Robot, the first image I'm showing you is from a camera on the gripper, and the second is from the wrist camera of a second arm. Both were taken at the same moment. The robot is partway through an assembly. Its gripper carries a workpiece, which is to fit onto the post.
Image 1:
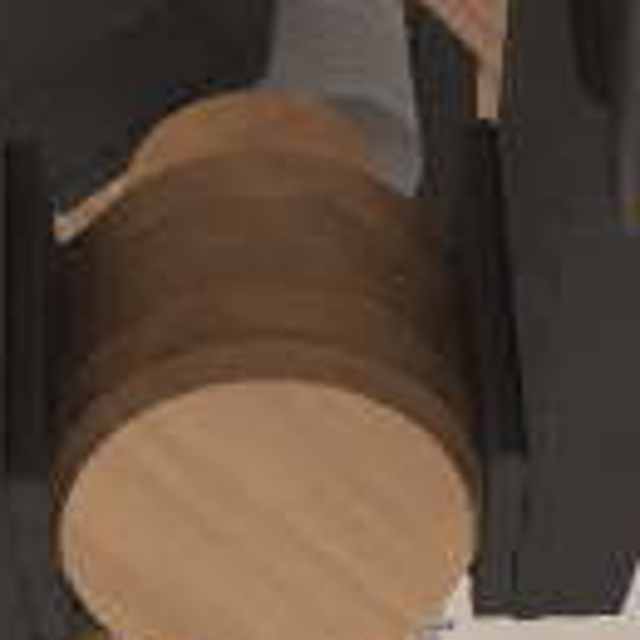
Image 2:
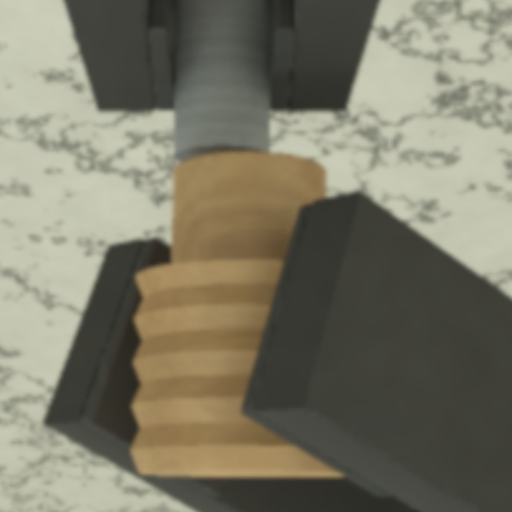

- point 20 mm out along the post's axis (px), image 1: [353, 350]

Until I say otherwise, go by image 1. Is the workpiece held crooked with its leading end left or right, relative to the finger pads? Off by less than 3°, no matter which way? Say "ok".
ok
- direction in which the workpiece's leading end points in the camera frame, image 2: [0.01, -0.94, 0.35]
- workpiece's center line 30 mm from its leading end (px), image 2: [249, 443]
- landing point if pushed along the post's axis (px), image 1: [254, 178]
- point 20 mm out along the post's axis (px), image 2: [221, 328]
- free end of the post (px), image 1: [336, 167]

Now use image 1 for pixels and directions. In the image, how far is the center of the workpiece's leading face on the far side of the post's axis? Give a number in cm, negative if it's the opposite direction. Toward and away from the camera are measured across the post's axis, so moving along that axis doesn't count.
+0.04
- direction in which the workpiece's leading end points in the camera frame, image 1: [-0.01, -0.65, 0.76]
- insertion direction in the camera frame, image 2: [0.00, -0.94, 0.34]
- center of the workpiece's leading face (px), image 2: [249, 169]
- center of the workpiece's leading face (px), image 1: [255, 200]
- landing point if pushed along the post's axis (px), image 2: [249, 147]
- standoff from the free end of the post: 0.26 cm
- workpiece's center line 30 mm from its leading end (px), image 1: [266, 502]
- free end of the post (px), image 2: [221, 156]

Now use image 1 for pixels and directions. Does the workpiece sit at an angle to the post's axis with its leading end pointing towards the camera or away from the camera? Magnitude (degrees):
towards, 1.0°

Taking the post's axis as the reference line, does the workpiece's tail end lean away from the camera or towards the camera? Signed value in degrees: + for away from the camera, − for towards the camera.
+1.0
